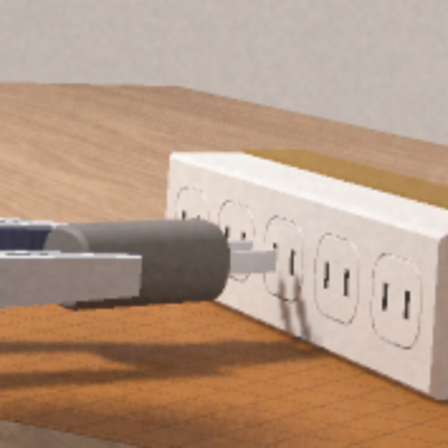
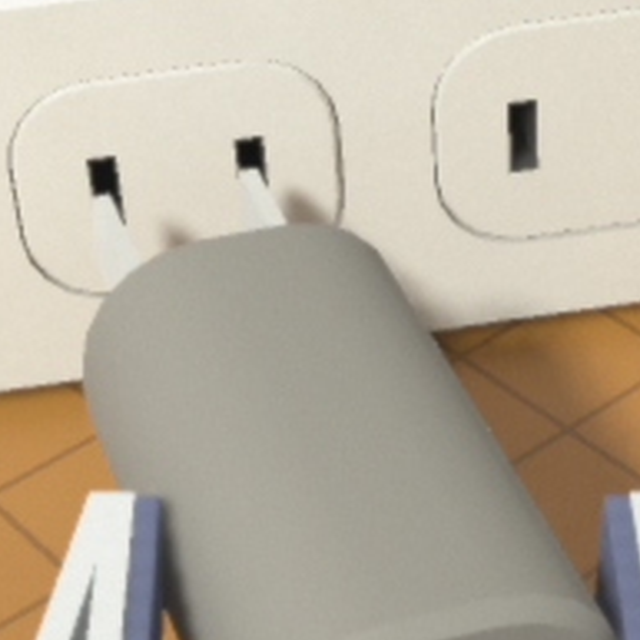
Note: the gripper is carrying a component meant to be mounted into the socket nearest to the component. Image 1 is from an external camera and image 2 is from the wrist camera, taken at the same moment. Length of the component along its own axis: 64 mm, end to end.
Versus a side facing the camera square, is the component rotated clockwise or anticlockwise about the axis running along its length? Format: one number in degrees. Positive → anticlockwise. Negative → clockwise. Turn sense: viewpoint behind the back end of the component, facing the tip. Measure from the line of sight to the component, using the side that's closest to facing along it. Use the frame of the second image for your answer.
-20

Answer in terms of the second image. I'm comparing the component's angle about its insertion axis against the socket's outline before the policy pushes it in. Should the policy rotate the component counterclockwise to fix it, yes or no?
Yes.

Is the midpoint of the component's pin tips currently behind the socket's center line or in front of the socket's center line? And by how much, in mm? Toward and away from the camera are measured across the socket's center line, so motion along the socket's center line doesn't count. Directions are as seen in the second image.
1.0 mm in front
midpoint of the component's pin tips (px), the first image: [263, 255]
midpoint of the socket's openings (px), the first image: [283, 259]
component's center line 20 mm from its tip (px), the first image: [204, 259]
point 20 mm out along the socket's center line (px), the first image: [217, 260]
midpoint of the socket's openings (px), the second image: [179, 182]
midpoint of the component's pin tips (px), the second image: [174, 212]
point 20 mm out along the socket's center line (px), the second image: [200, 321]
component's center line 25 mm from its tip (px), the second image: [262, 386]
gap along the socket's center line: 5.7 mm
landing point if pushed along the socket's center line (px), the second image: [169, 174]
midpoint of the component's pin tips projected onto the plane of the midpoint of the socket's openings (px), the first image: [282, 255]
